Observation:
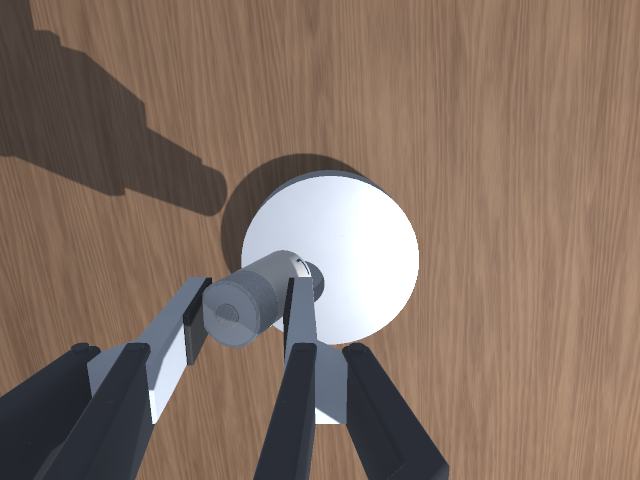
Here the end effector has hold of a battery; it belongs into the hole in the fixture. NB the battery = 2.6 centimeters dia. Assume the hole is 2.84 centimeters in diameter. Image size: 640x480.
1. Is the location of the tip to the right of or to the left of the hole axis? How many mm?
Left, 7.6 mm

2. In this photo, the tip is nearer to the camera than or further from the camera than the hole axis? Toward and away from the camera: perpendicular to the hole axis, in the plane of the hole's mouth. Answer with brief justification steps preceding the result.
Tip at [285, 277], hole at [299, 283]
Gap along the axis ≈ 48.8 mm
Pushed straight in, it lands at [291, 247]
Its miss has a component of 35.1 px nearer to the camera
Scale that way ≈ 1.67 px/mm
Offset = 35.1 / 1.67 = 21.0 mm
Answer: Nearer

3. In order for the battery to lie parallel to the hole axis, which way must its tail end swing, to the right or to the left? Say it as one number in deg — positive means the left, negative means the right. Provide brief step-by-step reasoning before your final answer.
Tip at [285, 277]
50 mm back along its center line: [228, 315]
If it were straight, that would be at [277, 325]
The difference has a component of 50.4 px to the left
At about 2.77 px/mm, that's 50.4 / 2.77 = 18.2 mm
Its tail end leans asin(18.2 / 50) = 21° that way, so its tip points to the right
Answer: -21

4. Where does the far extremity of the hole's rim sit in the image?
[296, 306]

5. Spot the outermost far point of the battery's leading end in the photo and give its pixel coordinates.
[282, 303]

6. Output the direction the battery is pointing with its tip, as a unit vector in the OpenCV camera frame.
[0.36, -0.22, 0.91]

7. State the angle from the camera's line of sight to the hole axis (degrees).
21°
